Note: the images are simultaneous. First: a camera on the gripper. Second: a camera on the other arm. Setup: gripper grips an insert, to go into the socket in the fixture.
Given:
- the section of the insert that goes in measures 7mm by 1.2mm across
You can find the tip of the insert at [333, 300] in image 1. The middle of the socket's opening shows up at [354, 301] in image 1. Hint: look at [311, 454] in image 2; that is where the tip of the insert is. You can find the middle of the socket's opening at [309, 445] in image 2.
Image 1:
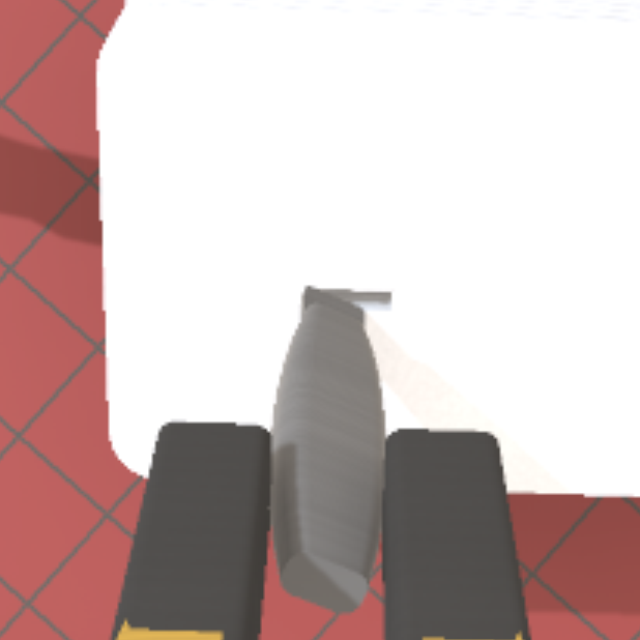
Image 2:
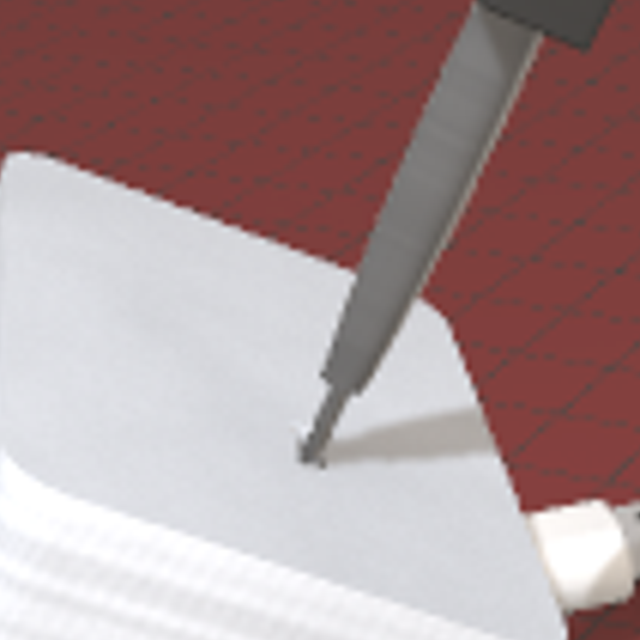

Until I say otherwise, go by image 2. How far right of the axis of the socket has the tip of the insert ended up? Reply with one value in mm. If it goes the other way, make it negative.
0.5
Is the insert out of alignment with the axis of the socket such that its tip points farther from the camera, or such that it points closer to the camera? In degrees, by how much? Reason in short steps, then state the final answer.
If it were straight, the insert would be seen about 69° from end-on
It's seen about 69° from end-on
Its rear end leans 69 - 69 = 0°
=> 0 degrees
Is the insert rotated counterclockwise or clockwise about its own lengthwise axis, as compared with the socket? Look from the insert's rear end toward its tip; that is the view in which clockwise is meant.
Clockwise
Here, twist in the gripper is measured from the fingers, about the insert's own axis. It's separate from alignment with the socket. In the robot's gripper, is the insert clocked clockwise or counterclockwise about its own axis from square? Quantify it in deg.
Clockwise, 22 degrees
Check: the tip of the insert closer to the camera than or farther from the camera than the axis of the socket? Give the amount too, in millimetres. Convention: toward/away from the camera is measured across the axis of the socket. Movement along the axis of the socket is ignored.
Closer, 2.3 mm
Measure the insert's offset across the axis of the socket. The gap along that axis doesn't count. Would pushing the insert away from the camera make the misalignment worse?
No
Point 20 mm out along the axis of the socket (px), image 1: [354, 374]
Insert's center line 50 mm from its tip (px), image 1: [326, 515]
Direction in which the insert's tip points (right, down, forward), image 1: [0.01, -0.47, 0.88]
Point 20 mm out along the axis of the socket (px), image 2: [395, 256]
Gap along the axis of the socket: 0.2 mm
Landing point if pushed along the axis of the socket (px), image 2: [310, 455]
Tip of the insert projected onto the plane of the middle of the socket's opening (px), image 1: [333, 299]
